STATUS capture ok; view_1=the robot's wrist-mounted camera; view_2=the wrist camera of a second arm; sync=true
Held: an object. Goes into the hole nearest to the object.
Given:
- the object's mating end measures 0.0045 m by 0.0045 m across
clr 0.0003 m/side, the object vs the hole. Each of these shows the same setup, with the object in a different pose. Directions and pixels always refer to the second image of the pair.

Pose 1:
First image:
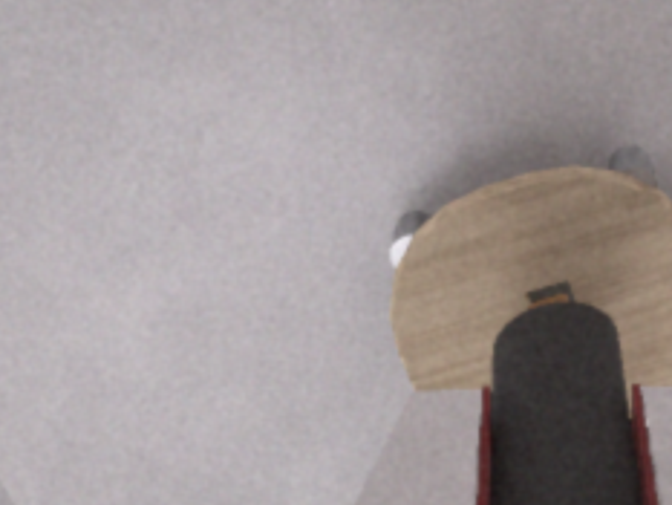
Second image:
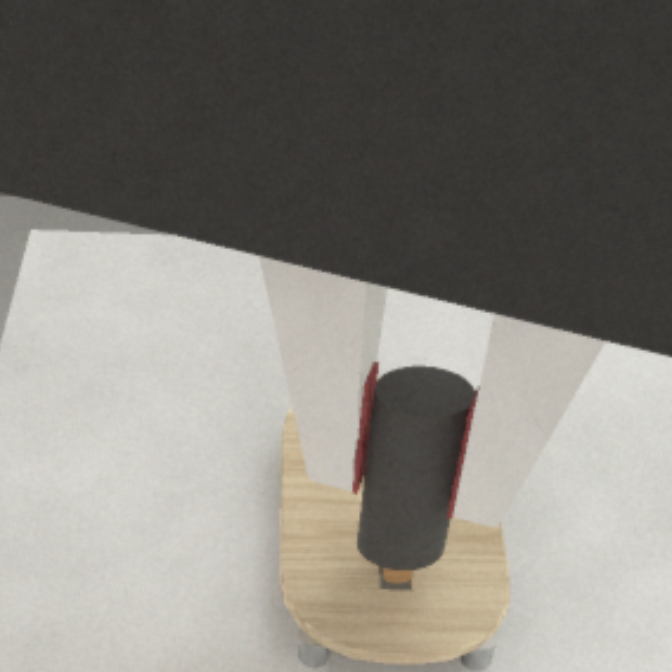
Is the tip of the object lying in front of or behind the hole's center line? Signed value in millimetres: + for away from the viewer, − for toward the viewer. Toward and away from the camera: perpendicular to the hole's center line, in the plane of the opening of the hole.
-0.1
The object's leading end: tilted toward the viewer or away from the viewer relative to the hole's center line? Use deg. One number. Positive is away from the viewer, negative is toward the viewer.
0
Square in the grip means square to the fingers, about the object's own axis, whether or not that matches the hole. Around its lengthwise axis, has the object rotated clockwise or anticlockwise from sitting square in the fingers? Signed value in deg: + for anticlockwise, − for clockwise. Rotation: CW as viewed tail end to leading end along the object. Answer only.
17
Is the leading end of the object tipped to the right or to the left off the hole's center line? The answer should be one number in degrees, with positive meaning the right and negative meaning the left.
0
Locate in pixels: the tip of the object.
[395, 577]
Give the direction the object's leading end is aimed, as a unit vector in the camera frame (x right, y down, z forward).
[-0.05, 0.64, 0.77]
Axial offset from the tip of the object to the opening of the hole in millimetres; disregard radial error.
0.2 mm

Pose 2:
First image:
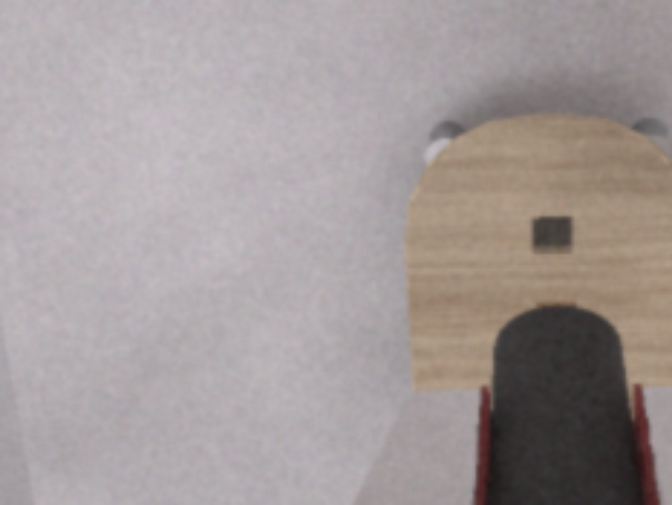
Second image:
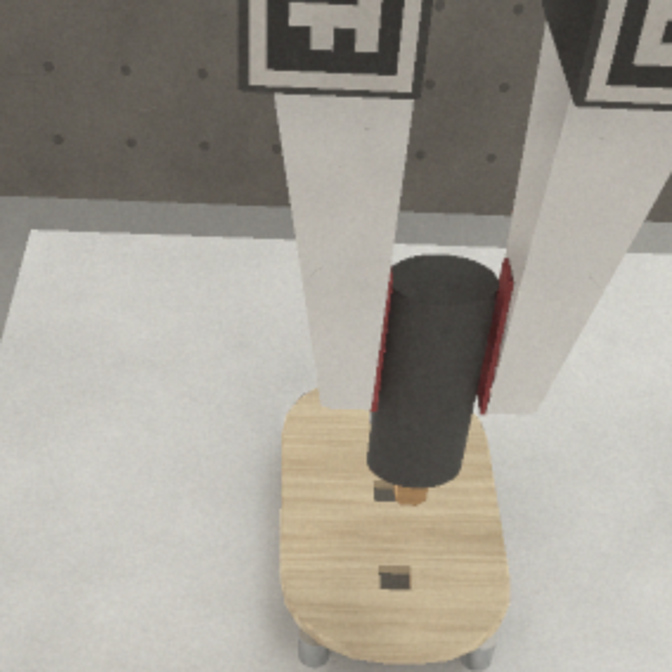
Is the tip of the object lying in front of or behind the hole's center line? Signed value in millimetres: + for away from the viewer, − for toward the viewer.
0.0
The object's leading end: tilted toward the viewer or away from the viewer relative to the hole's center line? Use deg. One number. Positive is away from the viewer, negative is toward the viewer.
0
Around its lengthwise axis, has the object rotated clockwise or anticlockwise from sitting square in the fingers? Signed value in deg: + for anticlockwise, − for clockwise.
0
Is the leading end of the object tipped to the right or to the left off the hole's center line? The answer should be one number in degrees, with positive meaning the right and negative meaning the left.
0
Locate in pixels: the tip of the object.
[407, 500]
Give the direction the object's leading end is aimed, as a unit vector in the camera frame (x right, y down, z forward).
[-0.05, 0.64, 0.77]
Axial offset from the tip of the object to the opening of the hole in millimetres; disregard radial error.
17.4 mm

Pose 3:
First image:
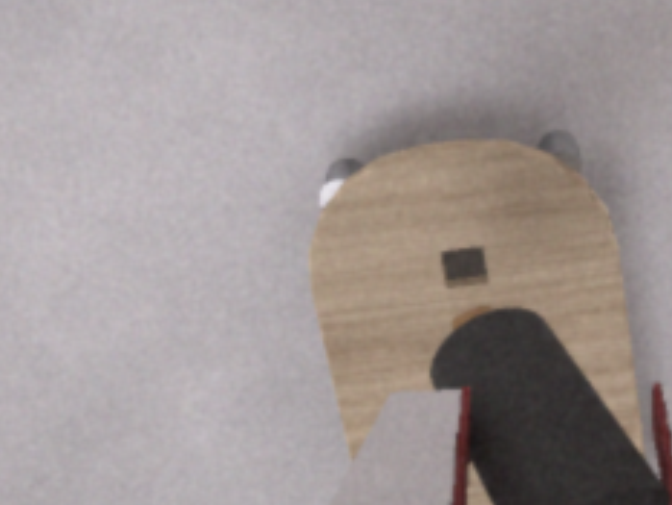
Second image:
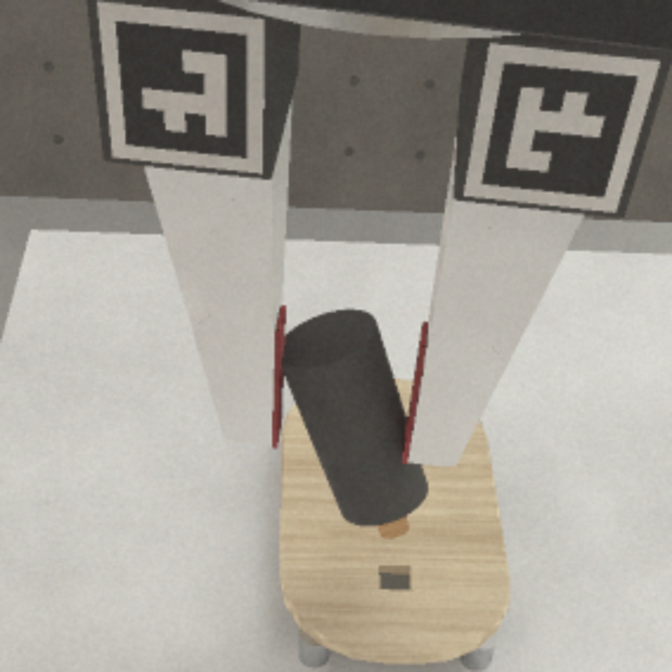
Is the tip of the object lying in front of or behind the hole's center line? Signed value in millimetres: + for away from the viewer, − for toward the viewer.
0.6
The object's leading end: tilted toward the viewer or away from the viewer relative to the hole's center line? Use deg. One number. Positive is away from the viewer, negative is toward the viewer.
4
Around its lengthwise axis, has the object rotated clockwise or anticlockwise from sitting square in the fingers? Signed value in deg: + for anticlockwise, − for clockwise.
15
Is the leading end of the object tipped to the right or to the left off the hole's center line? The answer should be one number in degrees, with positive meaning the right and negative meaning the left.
19
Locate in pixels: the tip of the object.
[396, 531]
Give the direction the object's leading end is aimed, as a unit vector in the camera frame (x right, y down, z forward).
[0.29, 0.61, 0.74]
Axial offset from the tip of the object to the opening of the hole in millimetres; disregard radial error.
9.7 mm

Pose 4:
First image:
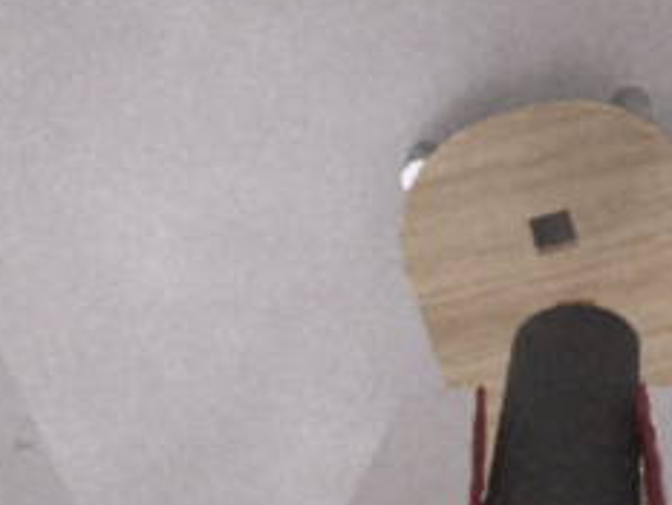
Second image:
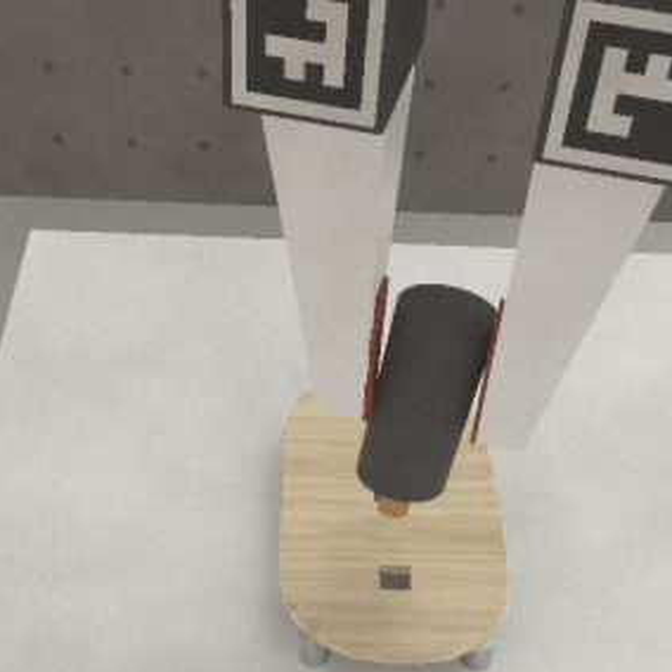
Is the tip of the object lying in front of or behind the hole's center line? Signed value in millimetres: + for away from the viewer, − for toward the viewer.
4.0
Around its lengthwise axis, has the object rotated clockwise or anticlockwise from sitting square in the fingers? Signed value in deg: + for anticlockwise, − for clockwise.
7
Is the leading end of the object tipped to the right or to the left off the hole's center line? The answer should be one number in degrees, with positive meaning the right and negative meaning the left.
-5
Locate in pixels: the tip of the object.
[390, 511]
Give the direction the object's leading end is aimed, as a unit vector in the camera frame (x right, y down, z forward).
[-0.15, 0.62, 0.77]
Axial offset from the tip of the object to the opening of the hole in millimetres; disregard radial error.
10.5 mm

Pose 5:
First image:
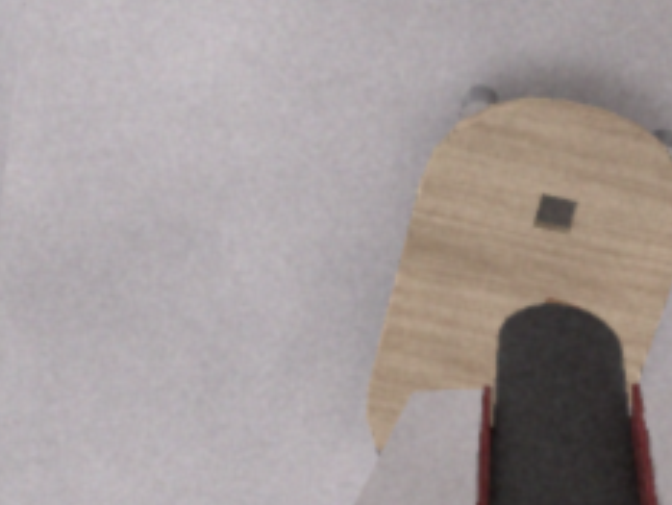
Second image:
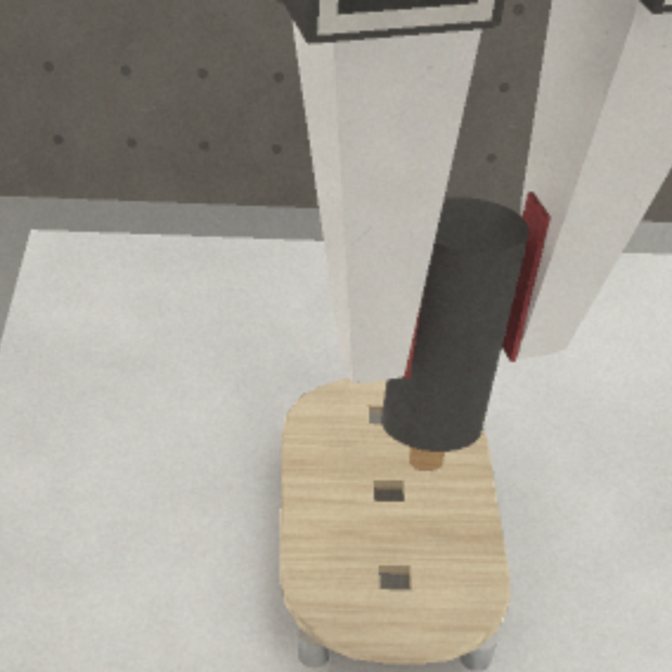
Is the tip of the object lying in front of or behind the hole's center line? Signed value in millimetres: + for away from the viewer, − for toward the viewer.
-2.6
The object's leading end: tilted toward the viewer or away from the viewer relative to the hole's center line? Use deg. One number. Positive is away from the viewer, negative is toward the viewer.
1
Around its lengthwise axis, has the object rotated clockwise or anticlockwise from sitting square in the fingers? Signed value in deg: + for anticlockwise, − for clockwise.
-20
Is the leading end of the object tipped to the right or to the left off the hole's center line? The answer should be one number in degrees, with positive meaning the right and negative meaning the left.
-1
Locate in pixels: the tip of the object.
[423, 464]
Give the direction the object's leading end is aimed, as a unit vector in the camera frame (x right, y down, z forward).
[-0.06, 0.62, 0.78]
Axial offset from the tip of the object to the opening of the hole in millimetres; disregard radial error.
27.2 mm

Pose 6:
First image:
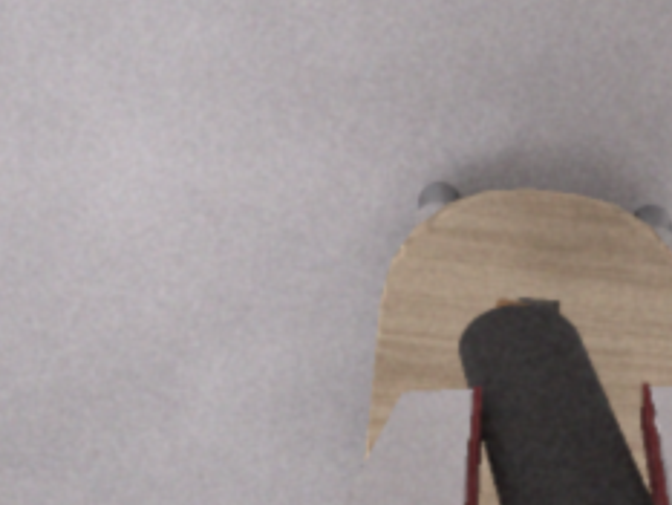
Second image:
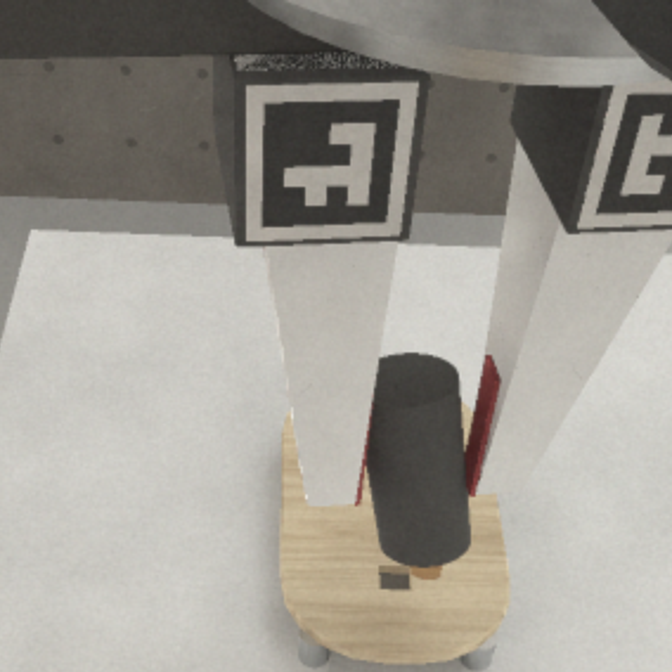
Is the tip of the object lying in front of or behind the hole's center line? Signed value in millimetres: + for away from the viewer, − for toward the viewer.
-3.9
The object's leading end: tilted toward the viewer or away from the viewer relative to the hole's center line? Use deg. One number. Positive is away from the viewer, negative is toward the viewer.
3
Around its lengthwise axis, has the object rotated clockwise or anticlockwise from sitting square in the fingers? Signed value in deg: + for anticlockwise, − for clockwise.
-20
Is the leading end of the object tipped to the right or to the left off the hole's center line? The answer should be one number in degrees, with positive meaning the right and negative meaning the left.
12
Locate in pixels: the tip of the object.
[428, 573]
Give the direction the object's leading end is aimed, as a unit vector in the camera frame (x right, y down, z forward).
[0.15, 0.63, 0.76]
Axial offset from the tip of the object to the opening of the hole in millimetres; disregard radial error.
6.8 mm
